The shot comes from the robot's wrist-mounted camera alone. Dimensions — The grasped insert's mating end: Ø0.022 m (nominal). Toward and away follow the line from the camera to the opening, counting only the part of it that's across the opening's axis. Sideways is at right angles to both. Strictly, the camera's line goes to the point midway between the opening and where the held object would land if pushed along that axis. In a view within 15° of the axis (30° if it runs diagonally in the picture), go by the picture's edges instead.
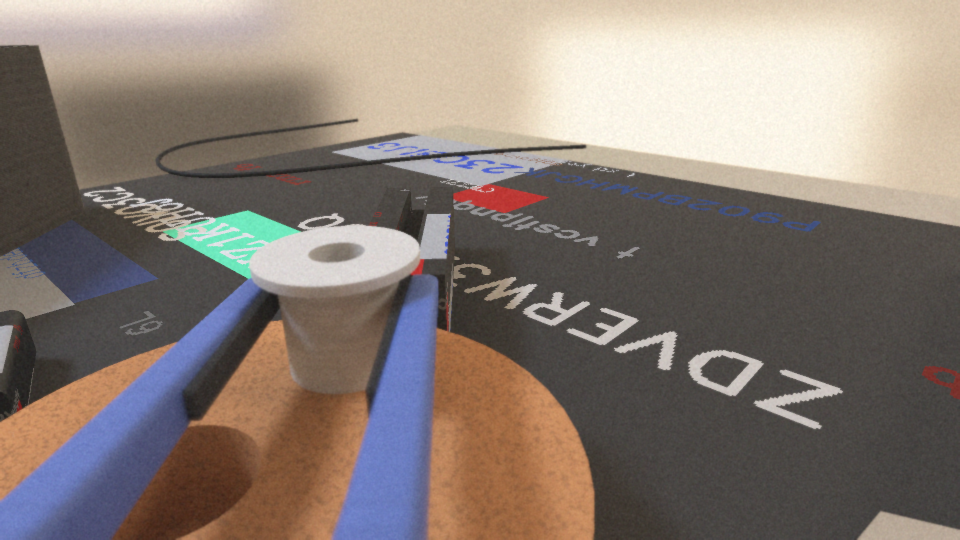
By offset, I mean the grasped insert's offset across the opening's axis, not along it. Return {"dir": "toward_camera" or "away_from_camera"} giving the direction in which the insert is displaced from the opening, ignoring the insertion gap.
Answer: {"dir": "away_from_camera"}

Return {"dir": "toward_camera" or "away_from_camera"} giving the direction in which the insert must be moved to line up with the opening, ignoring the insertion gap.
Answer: {"dir": "toward_camera"}

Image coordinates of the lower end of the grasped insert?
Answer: [349, 361]

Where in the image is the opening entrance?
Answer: [170, 479]

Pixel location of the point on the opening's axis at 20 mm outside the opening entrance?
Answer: [137, 360]

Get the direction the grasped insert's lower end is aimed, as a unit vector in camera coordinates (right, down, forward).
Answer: [0.01, 0.92, 0.38]

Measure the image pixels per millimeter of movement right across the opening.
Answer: 7.9

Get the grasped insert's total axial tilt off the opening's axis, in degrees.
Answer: 0.0
